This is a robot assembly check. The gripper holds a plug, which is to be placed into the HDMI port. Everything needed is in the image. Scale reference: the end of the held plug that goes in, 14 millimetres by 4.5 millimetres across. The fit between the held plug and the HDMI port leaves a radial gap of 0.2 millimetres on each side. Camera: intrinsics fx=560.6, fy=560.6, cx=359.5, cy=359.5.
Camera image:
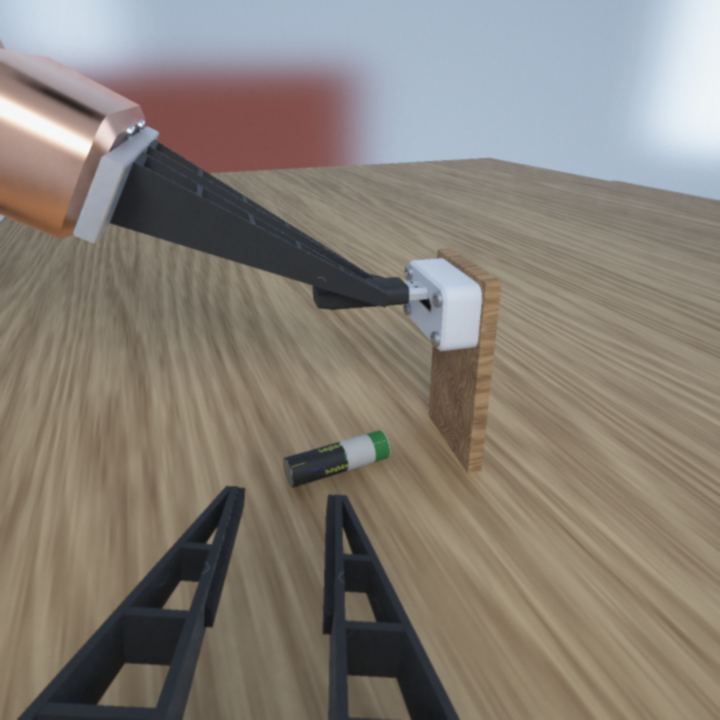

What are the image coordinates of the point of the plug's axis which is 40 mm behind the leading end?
(334, 295)
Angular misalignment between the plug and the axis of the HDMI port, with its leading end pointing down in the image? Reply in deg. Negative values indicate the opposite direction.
1
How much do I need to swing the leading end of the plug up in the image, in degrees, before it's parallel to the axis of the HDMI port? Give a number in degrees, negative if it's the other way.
1
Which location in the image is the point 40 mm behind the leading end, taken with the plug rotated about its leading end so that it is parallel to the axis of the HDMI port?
(334, 296)
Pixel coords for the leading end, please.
(422, 288)
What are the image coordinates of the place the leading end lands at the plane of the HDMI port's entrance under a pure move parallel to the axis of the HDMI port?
(423, 288)
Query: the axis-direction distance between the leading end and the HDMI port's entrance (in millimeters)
0.2 mm
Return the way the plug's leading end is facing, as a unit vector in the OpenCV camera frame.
[0.97, -0.10, 0.22]
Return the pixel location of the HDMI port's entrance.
(425, 300)
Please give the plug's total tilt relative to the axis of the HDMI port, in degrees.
1°
